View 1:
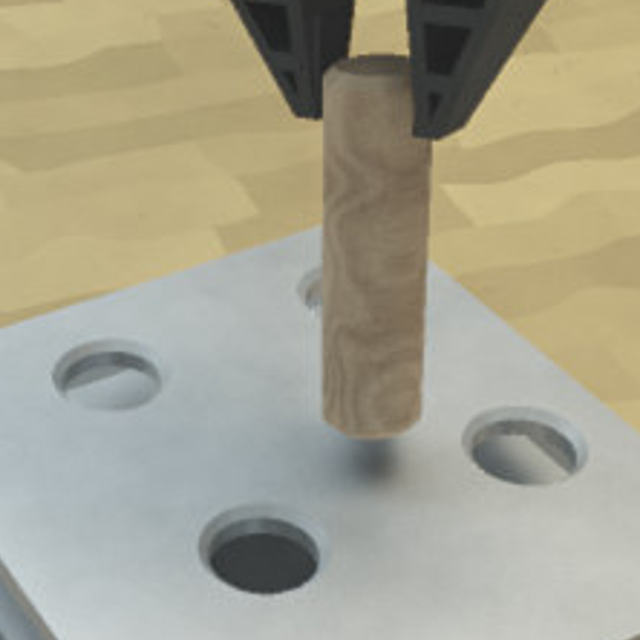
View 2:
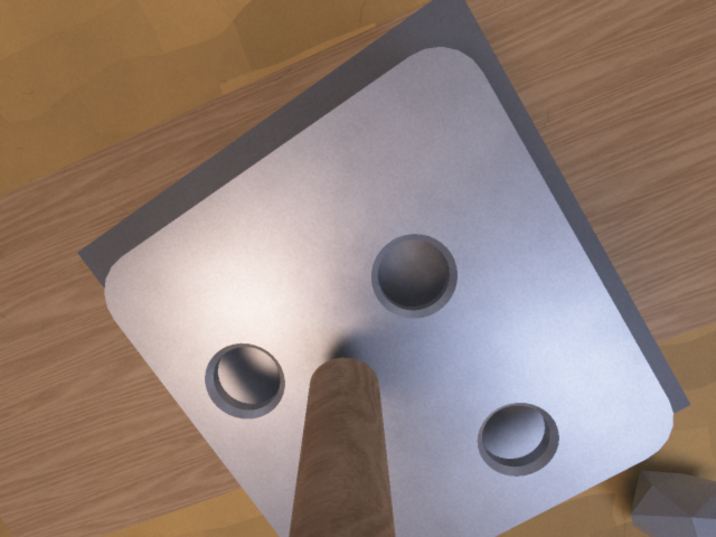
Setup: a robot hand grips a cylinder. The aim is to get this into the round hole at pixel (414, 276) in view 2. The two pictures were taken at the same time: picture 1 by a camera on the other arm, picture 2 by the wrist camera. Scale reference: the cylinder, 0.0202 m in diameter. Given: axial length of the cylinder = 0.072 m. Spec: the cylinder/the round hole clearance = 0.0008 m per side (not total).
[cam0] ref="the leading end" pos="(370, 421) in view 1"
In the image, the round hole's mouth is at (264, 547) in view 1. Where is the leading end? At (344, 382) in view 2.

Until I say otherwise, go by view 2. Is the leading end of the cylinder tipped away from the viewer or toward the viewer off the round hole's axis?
Toward
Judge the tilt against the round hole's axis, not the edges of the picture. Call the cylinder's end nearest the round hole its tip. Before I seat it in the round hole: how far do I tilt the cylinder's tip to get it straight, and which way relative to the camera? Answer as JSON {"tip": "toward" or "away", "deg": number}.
{"tip": "away", "deg": 13}
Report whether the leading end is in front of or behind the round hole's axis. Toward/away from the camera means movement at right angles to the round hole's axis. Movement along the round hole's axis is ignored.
Behind
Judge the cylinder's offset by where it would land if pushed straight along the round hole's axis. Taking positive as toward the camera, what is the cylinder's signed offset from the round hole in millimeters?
-28.6 mm
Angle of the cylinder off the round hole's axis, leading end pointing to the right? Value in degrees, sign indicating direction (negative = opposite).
-2
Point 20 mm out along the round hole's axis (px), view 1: (268, 469)
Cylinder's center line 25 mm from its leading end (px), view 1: (373, 305)
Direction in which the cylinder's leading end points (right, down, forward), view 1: [0.05, 0.87, 0.49]
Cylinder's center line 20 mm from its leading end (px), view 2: (343, 434)
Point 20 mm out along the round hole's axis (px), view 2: (422, 292)
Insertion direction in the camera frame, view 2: [0.03, -0.17, 0.98]
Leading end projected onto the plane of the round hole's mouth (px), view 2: (346, 370)
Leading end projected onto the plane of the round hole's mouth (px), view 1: (367, 451)
